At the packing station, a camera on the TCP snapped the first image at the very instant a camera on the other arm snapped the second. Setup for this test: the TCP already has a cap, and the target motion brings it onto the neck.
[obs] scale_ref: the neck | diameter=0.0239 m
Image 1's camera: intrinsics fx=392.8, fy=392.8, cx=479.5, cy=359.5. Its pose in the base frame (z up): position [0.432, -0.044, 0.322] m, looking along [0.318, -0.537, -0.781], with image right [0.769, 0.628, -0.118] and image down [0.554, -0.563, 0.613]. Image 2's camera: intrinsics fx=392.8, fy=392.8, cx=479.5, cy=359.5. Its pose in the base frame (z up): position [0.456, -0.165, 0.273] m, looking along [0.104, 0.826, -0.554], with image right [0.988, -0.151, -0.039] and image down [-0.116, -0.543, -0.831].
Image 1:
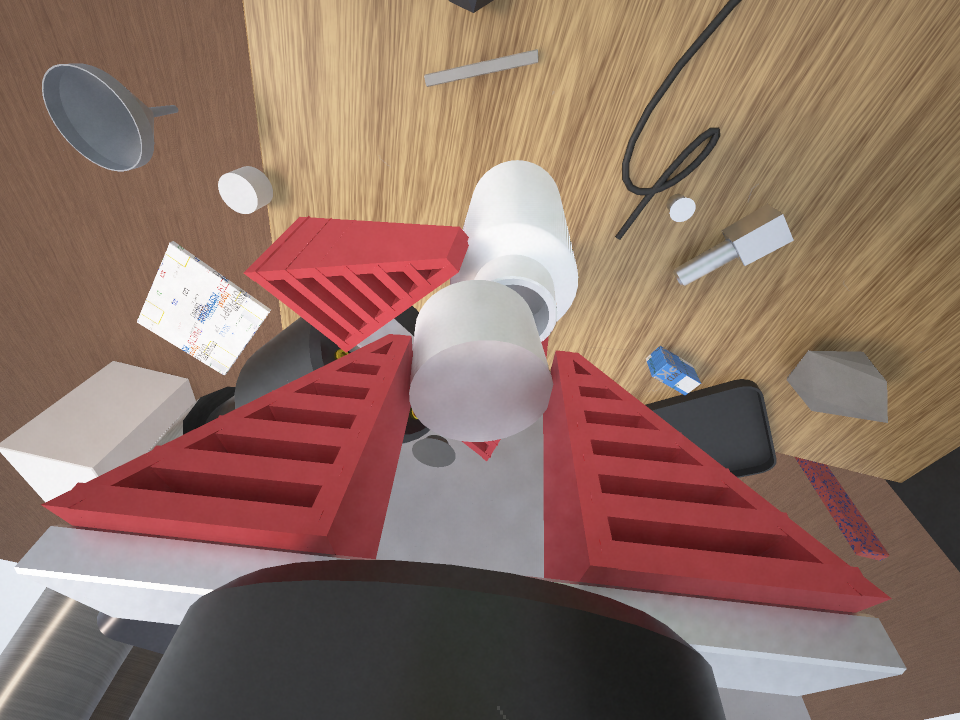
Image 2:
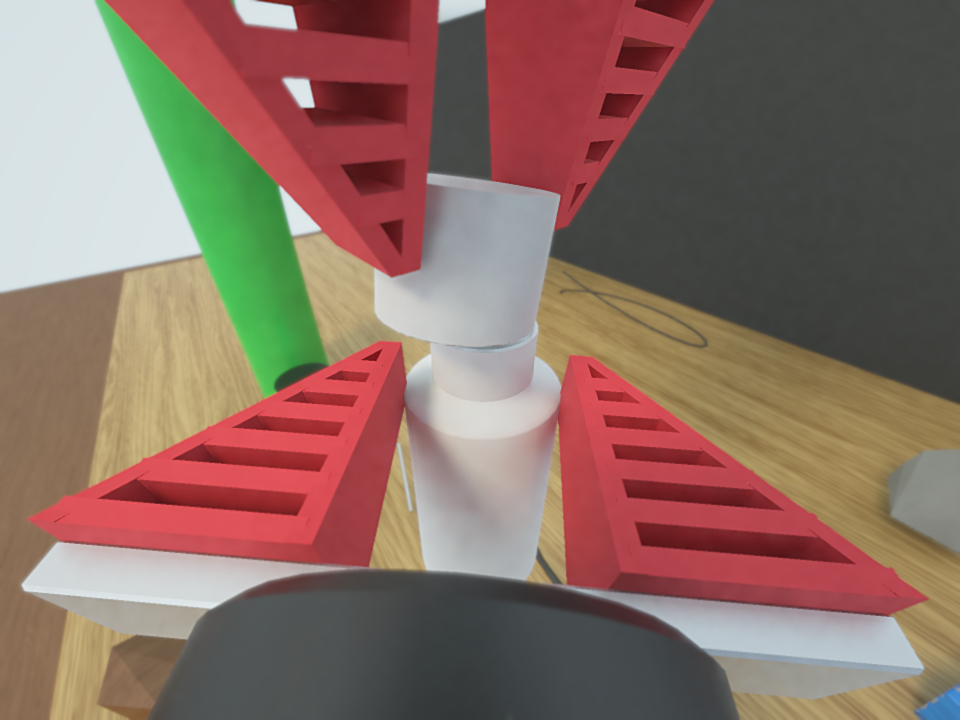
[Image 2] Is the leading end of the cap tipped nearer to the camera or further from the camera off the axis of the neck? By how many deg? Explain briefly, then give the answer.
If it were straight, the cap would be seen about 64° from end-on
It's seen about 69° from end-on
Its back end leans 69 - 64 = 5° further from the camera, so its leading end points nearer to the camera
So: Nearer, 5°
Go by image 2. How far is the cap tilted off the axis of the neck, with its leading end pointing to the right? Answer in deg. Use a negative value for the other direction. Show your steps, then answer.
Leading end at (456, 312)
20 mm back along its center line: (466, 204)
If it were straight, that would be at (453, 205)
The difference has a component of 12.9 px to the right
At about 5.89 px/mm, that's 12.9 / 5.89 = 2.2 mm
Its back end leans asin(2.2 / 20) = 6° that way, so its leading end points to the left
So: -6
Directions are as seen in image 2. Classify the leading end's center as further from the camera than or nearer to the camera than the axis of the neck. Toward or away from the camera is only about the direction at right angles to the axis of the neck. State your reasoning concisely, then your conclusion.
Image 2: leading end at (456, 312), neck at (483, 322)
Image 1: leading end at (475, 332), neck at (512, 317)
Let g be the gap along the axis, d the offset away from image 2's camera, and s the offset to the right in image 2
s ≈ -5.7 mm
In image 2 it looks 1.7 mm out along the axis: 0.88 g + 0.47 d + 0.02 s = 1.7
In image 1 it looks 4.1 mm out along the axis: 0.56 g - 0.56 d + 0.62 s = 4.1
Solving: g = 6.1 mm, d = -7.5 mm
So: Nearer
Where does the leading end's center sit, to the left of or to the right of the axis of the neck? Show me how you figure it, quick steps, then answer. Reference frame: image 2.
Leading end at (456, 312), neck at (483, 322)
Gap along the axis ≈ 6.1 mm
Pushed straight on, it lands at (456, 339)
Its miss has a component of 26.8 px to the left
Scale that way ≈ 4.71 px/mm
Offset = 26.8 / 4.71 = 5.7 mm
So: Left
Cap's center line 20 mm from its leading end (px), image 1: (480, 386)
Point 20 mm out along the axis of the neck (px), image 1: (510, 365)
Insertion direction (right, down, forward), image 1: [0.08, -0.64, 0.76]
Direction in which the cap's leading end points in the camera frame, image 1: [-0.07, -0.65, 0.76]
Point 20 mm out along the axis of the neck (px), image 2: (485, 229)
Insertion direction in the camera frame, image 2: [-0.01, 0.84, 0.55]
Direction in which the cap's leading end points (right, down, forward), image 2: [-0.12, 0.88, 0.45]
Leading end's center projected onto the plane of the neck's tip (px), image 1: (477, 319)
